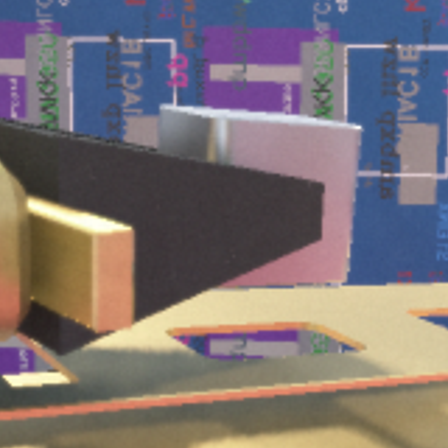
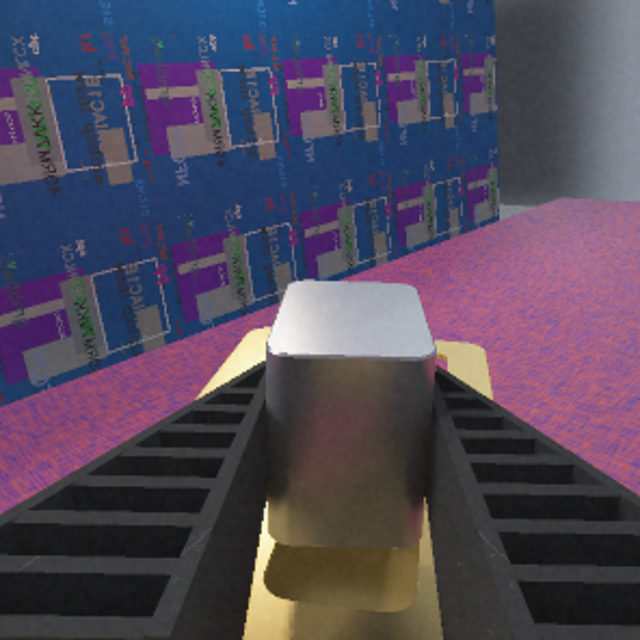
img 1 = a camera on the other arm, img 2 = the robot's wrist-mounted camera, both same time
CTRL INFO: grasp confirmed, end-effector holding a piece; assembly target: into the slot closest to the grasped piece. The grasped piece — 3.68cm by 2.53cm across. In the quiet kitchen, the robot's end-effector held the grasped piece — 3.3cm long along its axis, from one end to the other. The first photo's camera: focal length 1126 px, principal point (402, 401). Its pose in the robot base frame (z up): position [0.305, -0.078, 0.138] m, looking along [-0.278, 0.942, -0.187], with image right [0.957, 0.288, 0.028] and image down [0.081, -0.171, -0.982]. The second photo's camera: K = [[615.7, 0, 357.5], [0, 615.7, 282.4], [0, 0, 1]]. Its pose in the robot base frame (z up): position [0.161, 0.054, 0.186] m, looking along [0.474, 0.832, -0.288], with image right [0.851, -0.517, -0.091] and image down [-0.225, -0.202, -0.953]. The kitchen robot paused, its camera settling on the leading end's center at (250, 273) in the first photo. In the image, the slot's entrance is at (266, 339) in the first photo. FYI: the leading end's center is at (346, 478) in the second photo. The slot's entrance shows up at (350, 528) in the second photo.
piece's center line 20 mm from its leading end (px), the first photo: (258, 178)
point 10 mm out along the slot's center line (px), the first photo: (269, 294)
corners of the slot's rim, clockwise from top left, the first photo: (157, 328), (313, 320), (376, 350), (211, 361)
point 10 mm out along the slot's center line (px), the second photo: (351, 485)
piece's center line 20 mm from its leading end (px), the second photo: (349, 380)
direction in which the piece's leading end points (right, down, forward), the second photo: [-0.03, 0.96, 0.29]
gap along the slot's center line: 14.5 mm
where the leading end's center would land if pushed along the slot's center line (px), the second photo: (344, 543)
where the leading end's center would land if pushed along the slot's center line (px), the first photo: (247, 339)

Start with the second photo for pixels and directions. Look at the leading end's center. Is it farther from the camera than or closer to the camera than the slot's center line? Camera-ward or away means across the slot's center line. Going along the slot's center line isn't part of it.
closer

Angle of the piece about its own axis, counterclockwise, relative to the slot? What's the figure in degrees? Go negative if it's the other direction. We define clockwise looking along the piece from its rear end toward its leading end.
8

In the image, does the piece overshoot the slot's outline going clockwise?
No.

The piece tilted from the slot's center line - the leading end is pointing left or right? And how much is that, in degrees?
0°

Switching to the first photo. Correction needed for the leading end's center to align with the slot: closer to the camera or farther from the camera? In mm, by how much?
1.7 mm farther

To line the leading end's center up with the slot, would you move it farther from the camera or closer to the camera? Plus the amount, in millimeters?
1.7 mm farther
